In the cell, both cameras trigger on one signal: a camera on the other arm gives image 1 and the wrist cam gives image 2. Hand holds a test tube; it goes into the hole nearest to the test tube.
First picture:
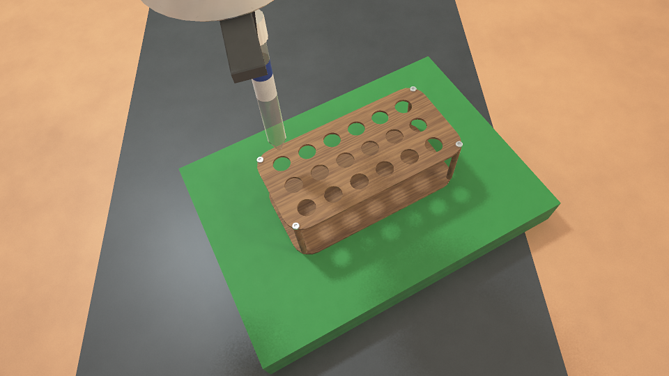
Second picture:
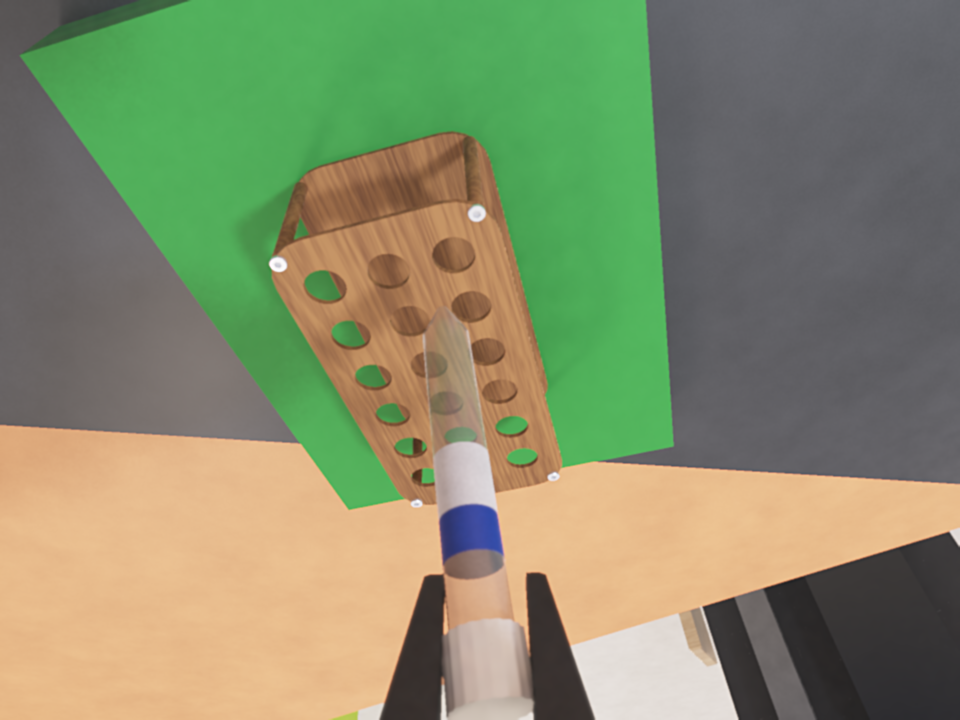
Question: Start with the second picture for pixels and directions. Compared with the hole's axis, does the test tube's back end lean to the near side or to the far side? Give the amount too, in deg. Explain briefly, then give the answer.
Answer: If it were straight, the test tube would be seen about 39° from end-on
It's seen about 41° from end-on
Its back end leans 41 - 39 = 2° to the far side, so its leading end points to the near side
So: 2 degrees to the far side
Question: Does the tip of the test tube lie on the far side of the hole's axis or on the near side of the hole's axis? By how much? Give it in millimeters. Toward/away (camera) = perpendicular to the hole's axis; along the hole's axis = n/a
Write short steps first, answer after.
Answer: The second picture: leading end at (442, 310), hole at (453, 255)
The first picture: leading end at (279, 148), hole at (281, 163)
Let g be the gap along the axis, d the offset away from the second picture's camera, and s the offset to the right in the second picture
s ≈ -4.0 mm
In the second picture it looks 15.5 mm out along the axis: 0.56 g + 0.83 d + 0.01 s = 15.5
In the first picture it looks 1.5 mm across the axis (right is positive): 1.0 d + 0.08 s = 1.5
Solving: g = 25.1 mm, d = 1.8 mm
So: 1.8 mm to the far side
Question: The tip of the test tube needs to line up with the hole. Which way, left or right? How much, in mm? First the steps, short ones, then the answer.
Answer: Leading end at (442, 310), hole at (453, 255)
Gap along the axis ≈ 25.2 mm
Pushed straight in, it lands at (441, 260)
Its miss has a component of 12.6 px left
Scale that way ≈ 3.13 px/mm
Offset = 12.6 / 3.13 = 4.0 mm
So: 4.0 mm right
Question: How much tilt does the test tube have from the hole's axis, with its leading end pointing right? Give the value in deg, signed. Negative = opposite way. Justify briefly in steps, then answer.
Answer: Leading end at (442, 310)
50 mm back along its center line: (459, 447)
If it were straight, that would be at (445, 443)
The difference has a component of 13.8 px right
At about 4.23 px/mm, that's 13.8 / 4.23 = 3.3 mm
Its back end leans asin(3.3 / 50) = 4° that way, so its leading end points left
So: -4
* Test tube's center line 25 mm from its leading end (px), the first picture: (273, 124)
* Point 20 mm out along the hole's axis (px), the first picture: (277, 148)
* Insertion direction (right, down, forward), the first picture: [0.06, 0.48, 0.87]
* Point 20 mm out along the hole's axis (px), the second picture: (455, 293)
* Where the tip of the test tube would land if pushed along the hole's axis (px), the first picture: (284, 167)
